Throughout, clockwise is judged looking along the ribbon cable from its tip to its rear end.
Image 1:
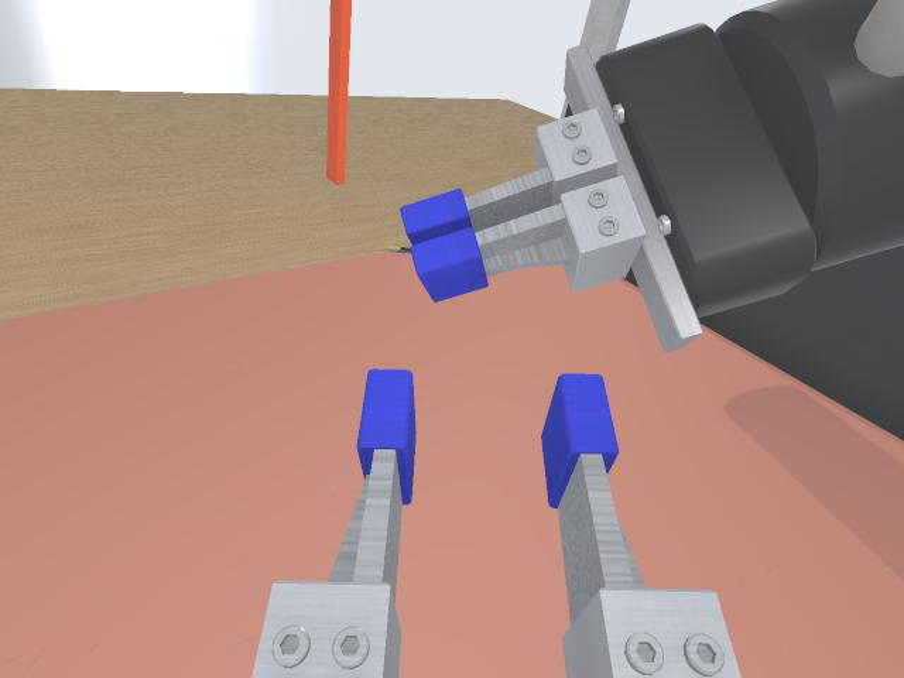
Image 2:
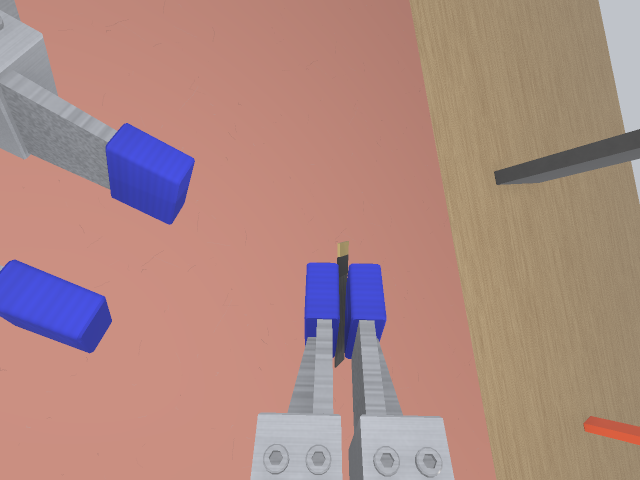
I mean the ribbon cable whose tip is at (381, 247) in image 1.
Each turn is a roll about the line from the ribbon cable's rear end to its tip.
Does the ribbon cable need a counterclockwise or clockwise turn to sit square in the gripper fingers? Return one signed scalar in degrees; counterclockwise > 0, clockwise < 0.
+25
